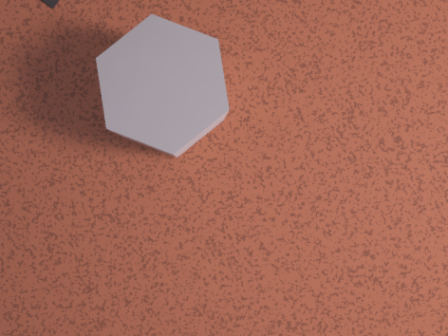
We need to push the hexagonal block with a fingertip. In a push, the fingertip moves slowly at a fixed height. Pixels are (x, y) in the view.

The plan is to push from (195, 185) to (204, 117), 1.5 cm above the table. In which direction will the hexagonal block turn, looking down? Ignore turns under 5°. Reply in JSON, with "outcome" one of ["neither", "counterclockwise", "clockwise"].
{"outcome": "counterclockwise"}
